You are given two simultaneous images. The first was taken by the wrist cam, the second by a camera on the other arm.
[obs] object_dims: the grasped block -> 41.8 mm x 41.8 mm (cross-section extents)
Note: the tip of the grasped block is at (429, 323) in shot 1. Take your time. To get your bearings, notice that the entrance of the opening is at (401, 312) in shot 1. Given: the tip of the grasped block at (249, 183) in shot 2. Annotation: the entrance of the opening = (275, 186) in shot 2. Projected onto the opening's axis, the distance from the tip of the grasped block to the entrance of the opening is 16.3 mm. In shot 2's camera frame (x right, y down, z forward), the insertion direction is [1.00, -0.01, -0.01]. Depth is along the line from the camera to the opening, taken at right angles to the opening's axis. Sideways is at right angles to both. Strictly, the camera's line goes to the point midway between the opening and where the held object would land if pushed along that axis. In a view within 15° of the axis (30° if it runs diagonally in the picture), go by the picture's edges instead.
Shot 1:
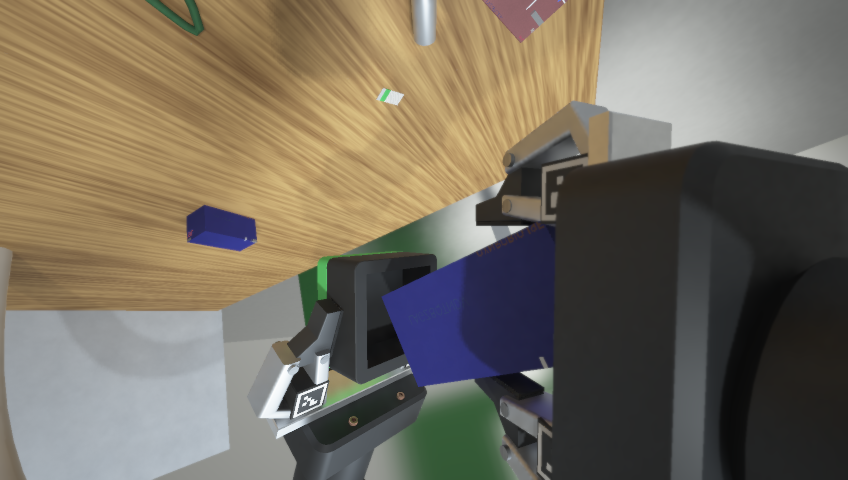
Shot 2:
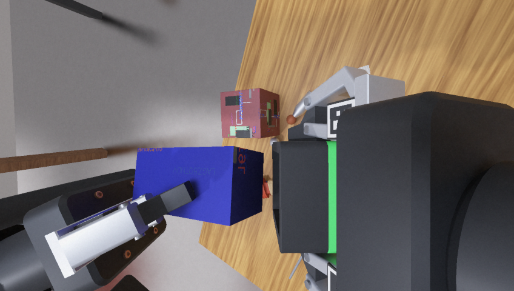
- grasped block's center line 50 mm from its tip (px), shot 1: (515, 295)
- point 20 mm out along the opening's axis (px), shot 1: (430, 320)
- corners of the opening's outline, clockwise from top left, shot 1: (366, 274), (430, 265), (430, 343), (367, 369)
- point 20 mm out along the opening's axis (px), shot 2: (244, 186)
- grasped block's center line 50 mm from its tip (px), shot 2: (189, 179)
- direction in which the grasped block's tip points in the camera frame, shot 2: [0.91, -0.02, -0.42]
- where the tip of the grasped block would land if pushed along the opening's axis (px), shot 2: (275, 183)
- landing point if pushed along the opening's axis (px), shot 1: (405, 317)
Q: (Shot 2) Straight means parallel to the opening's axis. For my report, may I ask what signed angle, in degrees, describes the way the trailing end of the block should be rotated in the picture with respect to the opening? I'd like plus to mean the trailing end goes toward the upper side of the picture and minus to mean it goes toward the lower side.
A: -4°
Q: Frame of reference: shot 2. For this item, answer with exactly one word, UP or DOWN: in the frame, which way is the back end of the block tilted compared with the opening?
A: UP
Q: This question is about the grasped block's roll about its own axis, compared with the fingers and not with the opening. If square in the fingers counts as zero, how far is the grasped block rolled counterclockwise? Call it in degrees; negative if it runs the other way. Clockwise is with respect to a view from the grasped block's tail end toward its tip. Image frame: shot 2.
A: 8
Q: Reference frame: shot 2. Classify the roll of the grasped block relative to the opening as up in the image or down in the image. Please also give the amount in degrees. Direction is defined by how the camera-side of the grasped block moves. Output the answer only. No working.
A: up, 8°
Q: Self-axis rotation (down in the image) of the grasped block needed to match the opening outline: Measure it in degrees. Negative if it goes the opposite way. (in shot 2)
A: 8
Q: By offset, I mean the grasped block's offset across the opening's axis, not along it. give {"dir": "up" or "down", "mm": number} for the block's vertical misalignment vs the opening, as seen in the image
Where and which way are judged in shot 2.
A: {"dir": "up", "mm": 2.1}
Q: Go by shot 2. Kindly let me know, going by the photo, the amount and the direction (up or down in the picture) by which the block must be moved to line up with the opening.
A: Down, 2.1 mm
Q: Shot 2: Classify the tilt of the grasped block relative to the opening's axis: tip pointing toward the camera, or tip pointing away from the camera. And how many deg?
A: toward, 24°
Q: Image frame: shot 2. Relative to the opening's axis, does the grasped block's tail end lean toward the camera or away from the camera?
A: away
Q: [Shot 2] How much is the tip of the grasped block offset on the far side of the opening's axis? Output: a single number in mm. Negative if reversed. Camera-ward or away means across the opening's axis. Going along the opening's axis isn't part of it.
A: -3.7
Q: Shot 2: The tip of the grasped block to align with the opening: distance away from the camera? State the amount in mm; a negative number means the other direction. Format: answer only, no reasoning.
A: 3.7
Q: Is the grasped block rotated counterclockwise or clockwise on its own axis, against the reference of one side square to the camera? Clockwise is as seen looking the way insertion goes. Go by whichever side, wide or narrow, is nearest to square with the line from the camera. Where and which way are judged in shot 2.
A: clockwise
